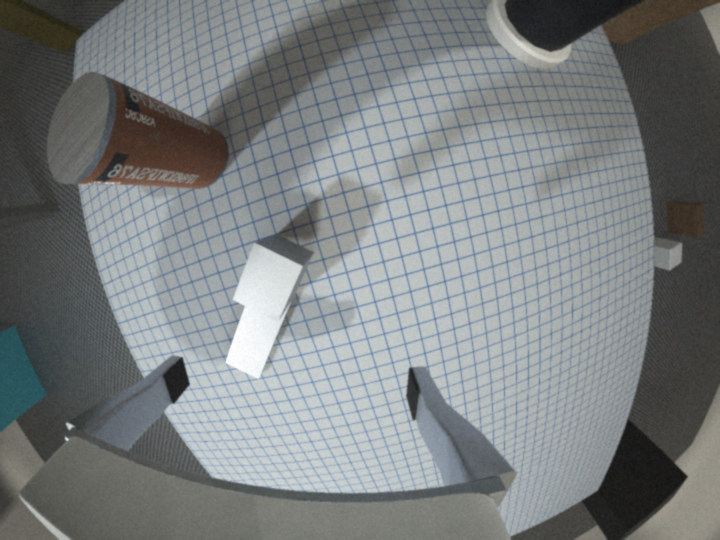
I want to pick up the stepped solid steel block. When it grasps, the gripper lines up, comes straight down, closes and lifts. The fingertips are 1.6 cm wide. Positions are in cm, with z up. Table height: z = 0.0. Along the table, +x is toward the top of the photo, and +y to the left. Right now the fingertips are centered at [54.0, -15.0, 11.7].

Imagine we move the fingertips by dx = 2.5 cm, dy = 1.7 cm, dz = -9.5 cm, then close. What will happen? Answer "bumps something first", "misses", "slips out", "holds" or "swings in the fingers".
swings in the fingers

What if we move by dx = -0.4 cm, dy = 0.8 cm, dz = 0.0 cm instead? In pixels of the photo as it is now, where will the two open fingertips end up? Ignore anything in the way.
[176, 375] and [389, 390]

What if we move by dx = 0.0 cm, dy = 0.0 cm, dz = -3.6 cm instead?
[216, 339] and [396, 345]
